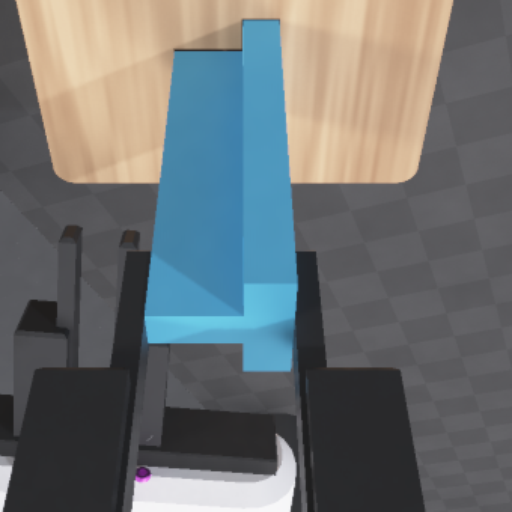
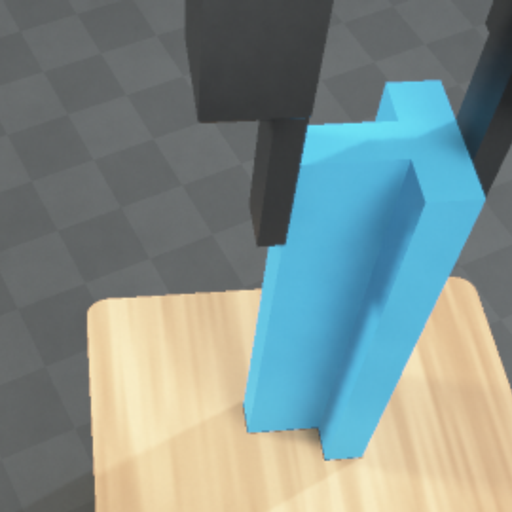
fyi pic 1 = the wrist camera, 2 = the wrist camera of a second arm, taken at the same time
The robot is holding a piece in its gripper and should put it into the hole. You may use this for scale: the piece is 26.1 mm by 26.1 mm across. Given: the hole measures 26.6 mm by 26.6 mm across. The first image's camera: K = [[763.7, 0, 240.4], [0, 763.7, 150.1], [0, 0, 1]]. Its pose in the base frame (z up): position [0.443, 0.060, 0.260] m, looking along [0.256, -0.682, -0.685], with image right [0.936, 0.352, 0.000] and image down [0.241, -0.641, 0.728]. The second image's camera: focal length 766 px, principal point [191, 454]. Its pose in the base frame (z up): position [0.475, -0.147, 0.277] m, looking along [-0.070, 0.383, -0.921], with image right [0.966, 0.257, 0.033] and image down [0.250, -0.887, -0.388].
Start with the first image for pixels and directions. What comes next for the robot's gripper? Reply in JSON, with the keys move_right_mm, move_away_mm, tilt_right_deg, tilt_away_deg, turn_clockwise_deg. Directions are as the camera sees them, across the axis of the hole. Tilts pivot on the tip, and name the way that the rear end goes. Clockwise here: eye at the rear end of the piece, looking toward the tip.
{"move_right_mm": 0.0, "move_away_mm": -0.2, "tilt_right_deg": 0, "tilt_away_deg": 0, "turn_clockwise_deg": 0}
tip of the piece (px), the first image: [226, 64]
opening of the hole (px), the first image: [226, 63]
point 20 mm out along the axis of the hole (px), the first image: [225, 112]
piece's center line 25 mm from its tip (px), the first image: [225, 127]
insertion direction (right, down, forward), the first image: [0.00, -0.67, 0.74]
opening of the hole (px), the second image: [298, 413]
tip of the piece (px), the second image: [298, 414]
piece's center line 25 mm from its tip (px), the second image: [316, 354]
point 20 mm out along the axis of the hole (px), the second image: [312, 367]
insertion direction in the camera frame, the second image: [-0.02, 0.46, 0.89]
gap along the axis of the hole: 0.1 mm
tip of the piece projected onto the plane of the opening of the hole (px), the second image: [298, 414]
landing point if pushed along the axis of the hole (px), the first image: [226, 64]
